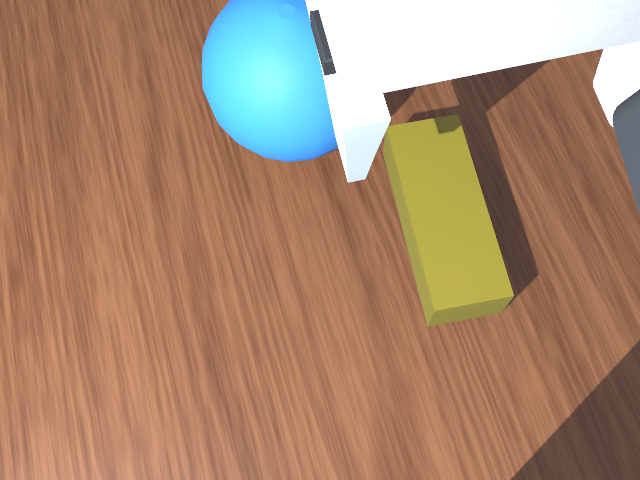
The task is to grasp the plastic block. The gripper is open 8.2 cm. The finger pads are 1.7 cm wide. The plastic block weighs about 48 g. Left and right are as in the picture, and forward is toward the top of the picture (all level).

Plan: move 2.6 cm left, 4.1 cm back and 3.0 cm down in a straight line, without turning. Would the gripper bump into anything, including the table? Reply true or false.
false
